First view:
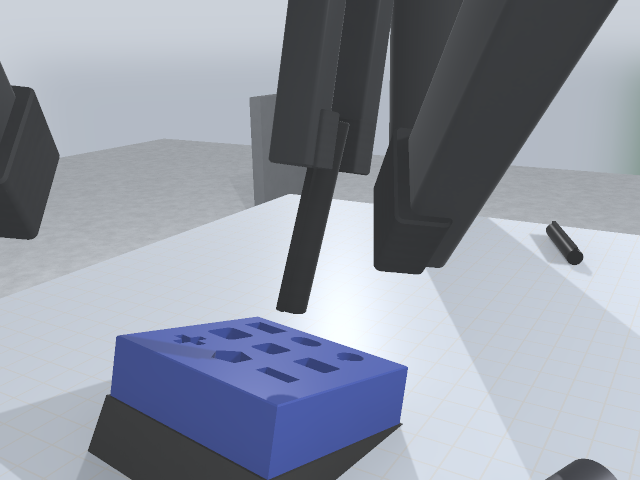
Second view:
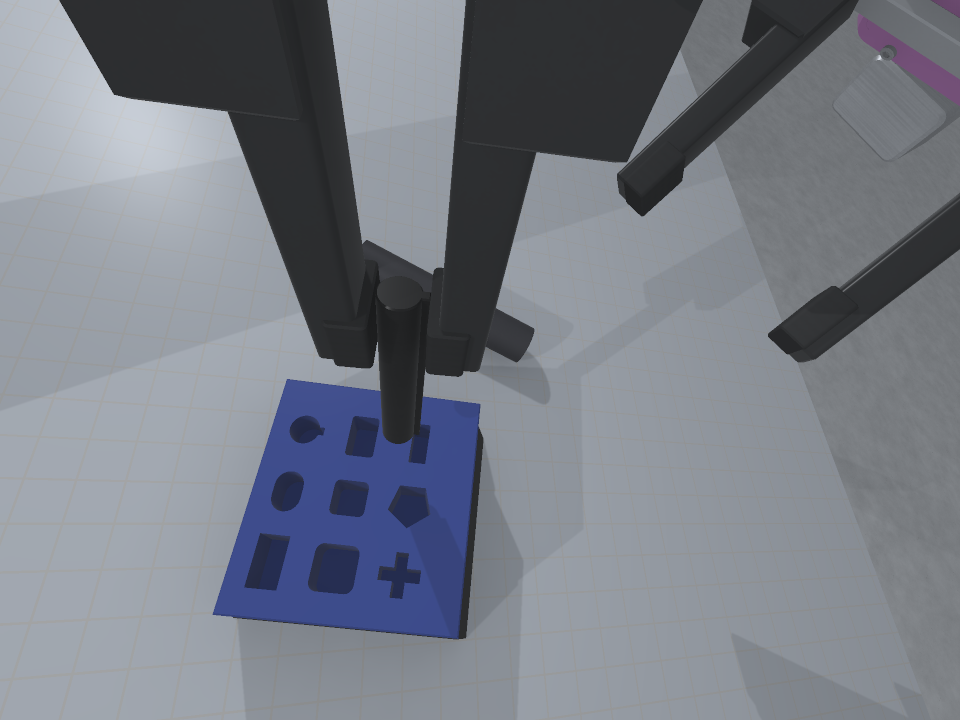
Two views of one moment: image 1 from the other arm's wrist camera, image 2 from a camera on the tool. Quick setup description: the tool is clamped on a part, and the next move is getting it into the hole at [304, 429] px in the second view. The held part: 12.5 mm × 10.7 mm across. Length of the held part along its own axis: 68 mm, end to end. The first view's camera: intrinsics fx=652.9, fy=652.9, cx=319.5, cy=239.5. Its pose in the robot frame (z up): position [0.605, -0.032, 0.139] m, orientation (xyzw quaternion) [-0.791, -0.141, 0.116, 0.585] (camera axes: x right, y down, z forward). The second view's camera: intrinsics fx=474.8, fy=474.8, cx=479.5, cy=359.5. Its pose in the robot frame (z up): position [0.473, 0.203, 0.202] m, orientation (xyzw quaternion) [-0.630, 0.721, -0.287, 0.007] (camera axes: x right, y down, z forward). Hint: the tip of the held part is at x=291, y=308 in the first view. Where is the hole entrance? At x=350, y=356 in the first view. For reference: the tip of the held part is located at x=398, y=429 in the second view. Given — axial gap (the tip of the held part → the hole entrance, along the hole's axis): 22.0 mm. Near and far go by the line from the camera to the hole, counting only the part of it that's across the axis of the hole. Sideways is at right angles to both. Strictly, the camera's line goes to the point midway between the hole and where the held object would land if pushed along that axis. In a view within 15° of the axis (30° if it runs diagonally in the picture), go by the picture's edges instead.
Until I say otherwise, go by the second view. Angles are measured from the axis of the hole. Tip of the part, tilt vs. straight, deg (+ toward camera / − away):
6°
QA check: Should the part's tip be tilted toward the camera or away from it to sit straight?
The tip should be tilted 6° away from the camera.
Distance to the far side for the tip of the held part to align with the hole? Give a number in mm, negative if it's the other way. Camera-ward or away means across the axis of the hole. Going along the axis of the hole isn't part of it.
21.3
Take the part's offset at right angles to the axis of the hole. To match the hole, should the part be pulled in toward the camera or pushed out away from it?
Pushed out
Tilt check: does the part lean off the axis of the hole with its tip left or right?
Left
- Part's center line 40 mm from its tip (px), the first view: x=316, y=199
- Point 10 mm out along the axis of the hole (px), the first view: x=353, y=332
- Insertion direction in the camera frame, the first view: [-0.13, 0.99, 0.10]
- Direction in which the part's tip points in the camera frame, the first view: [-0.22, 0.96, 0.19]
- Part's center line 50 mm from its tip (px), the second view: x=399, y=340
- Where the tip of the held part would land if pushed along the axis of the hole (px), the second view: x=400, y=449
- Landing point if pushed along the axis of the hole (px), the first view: x=283, y=368
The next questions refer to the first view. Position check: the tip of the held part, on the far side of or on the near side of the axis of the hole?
Near side
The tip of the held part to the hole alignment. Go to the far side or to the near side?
Far side
